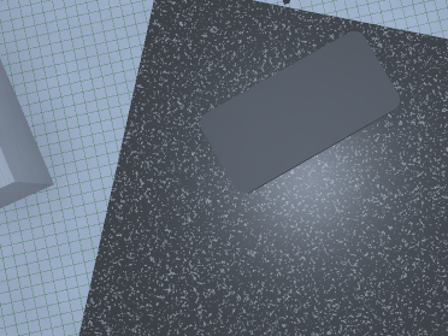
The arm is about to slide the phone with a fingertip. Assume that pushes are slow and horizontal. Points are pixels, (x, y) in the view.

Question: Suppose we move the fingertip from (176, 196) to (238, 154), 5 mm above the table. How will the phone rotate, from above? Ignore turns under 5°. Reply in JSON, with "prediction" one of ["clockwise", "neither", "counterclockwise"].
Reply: {"prediction": "neither"}
